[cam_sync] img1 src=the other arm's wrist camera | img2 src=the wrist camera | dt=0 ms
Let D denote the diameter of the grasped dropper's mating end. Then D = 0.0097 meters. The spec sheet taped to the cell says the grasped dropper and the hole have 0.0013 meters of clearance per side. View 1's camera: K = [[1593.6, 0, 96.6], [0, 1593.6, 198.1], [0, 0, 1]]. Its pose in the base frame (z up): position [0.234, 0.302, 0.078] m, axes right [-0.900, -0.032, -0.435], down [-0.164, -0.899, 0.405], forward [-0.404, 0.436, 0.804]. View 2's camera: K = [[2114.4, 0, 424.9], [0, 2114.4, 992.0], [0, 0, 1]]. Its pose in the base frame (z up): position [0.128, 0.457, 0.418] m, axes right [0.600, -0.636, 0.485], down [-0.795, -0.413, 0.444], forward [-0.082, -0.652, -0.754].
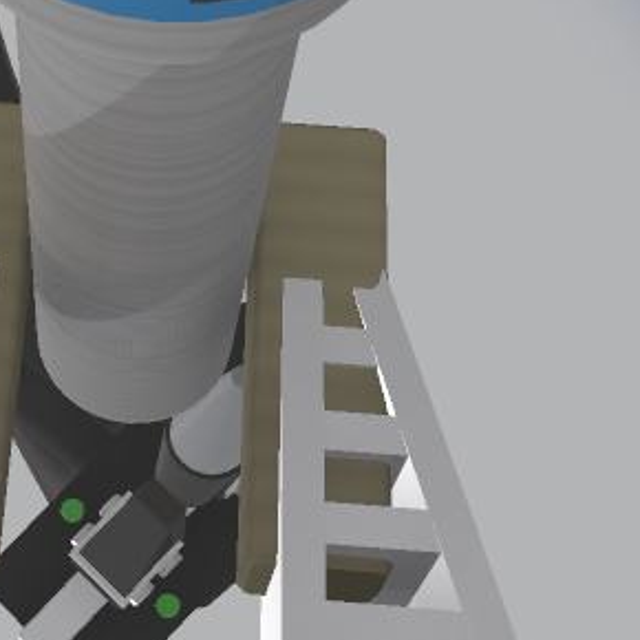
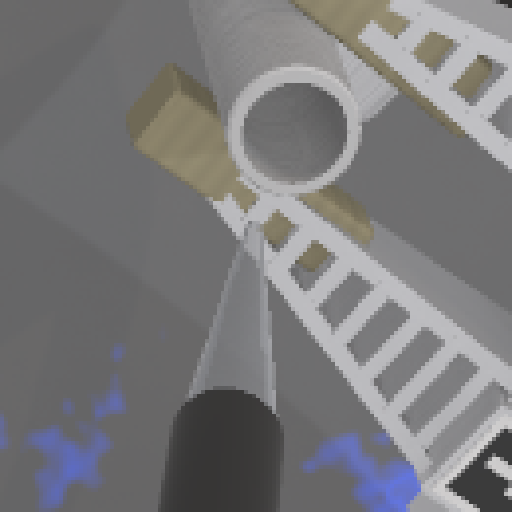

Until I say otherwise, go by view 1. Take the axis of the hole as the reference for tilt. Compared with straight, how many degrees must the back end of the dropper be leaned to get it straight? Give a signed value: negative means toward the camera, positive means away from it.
-14°
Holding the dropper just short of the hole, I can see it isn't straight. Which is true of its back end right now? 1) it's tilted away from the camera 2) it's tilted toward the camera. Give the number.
1
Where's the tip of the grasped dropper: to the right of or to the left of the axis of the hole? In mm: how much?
right, 9.3 mm
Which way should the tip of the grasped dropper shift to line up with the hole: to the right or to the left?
left
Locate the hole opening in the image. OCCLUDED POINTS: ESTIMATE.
[134, 332]
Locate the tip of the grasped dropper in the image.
[242, 376]
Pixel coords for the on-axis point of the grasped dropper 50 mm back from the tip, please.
[212, 430]
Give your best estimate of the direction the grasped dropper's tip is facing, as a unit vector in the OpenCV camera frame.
[-0.02, -0.23, -0.97]
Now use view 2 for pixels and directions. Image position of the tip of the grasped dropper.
[254, 228]
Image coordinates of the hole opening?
[295, 134]
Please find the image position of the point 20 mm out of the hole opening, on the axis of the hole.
[323, 225]
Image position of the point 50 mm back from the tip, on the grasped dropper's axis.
[229, 424]
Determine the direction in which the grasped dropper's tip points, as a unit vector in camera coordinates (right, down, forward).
[-0.01, -0.65, 0.76]
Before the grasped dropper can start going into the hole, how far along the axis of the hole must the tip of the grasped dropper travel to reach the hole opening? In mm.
7.2 mm
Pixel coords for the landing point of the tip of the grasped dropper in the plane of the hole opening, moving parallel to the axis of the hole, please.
[245, 196]
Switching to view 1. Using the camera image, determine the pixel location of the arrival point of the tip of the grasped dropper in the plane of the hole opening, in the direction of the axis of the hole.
[250, 344]
